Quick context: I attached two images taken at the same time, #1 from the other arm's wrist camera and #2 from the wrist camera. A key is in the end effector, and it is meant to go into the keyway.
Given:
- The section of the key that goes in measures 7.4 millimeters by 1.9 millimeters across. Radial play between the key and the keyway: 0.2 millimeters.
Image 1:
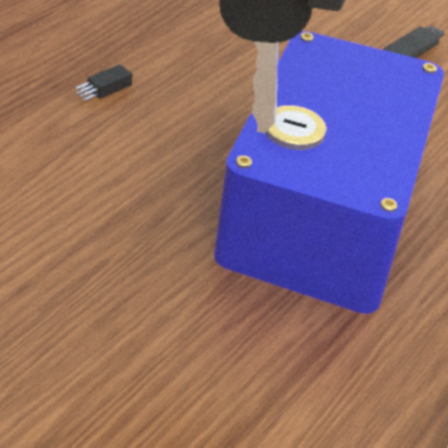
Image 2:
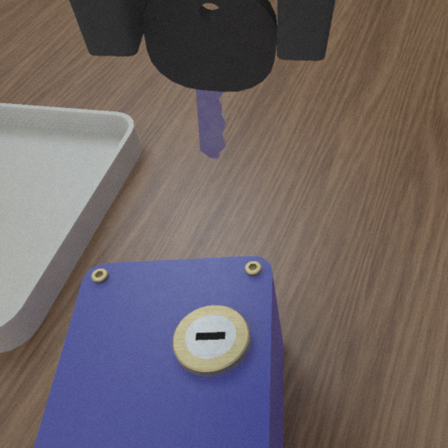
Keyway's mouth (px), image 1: (295,123)
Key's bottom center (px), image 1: (262,131)
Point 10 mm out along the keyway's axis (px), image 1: (299,99)
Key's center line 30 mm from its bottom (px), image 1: (264,27)
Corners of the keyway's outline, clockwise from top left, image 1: (284,118), (307,124), (305,128), (282,122)
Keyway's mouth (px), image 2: (210,336)
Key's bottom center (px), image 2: (214,155)
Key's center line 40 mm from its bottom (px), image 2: (211,35)
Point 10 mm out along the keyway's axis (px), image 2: (202,314)
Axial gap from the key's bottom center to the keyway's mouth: 25.1 mm
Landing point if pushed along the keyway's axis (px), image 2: (230,221)
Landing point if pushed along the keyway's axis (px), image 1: (251,197)

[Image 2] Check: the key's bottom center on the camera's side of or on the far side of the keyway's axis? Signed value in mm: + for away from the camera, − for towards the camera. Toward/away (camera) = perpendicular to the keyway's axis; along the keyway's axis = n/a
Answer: 38.7

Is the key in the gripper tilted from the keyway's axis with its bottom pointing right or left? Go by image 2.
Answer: Left

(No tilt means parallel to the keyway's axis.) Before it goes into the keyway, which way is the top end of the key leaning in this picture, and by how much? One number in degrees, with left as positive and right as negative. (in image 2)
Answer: -5°

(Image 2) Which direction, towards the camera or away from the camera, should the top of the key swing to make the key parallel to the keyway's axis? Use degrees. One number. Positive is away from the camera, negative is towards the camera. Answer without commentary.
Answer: 19

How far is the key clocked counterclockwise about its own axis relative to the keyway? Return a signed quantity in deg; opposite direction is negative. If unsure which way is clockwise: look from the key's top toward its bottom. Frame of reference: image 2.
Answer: 0

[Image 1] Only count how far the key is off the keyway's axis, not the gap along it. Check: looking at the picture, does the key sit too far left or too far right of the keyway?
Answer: Too far left

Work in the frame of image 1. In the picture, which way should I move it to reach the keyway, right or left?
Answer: right
